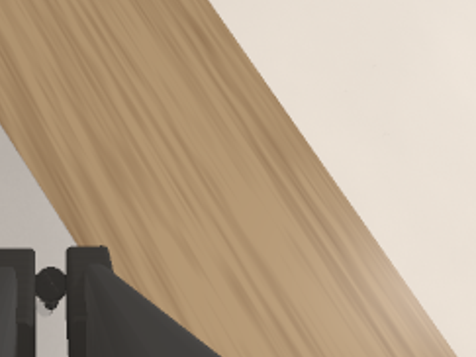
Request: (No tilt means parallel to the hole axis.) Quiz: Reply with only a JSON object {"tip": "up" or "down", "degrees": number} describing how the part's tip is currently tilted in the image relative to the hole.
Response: {"tip": "up", "degrees": 8}

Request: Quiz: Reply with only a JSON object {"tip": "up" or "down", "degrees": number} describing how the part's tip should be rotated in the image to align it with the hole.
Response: {"tip": "down", "degrees": 8}

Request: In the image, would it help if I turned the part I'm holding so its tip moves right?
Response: No

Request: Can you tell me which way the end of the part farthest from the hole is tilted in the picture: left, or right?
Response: Left
